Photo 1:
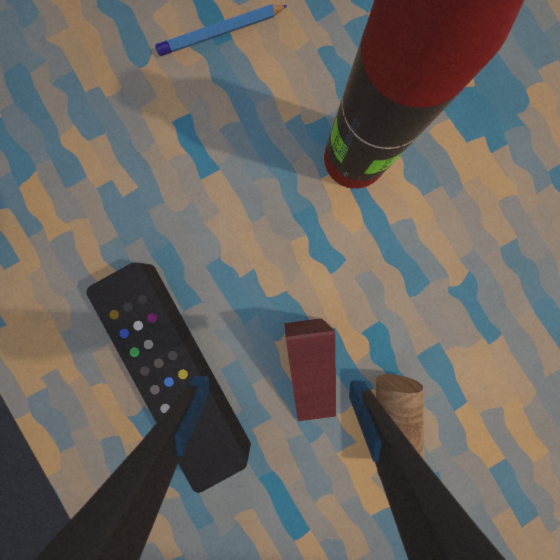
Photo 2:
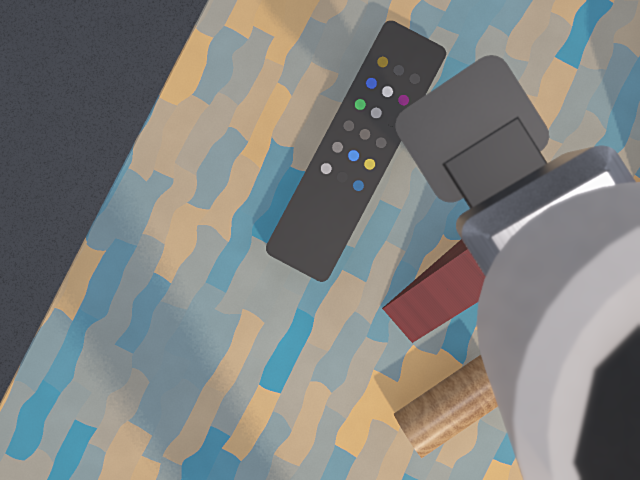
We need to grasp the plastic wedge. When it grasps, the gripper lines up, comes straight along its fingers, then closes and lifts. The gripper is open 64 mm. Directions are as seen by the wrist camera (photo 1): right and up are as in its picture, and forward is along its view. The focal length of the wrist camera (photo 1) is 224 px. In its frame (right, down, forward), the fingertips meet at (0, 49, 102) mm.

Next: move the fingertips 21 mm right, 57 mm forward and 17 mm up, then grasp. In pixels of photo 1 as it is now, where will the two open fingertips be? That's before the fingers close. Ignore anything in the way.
(263, 323) and (353, 325)

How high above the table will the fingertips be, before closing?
26 mm

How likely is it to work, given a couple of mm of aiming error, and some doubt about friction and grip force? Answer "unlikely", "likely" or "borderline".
likely

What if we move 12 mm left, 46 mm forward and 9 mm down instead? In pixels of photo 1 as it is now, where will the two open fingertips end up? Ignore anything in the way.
(213, 366) and (310, 368)

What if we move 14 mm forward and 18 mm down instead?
(217, 407) and (341, 410)

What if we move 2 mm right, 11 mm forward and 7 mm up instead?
(220, 361) and (346, 364)

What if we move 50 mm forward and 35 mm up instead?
(232, 298) and (326, 301)

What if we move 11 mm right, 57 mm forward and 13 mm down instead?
(249, 364) and (339, 367)

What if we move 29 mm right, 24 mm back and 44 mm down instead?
(269, 542) and (453, 548)

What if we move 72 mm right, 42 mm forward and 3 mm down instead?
(341, 359) and (441, 361)

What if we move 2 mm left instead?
(205, 384) and (345, 388)
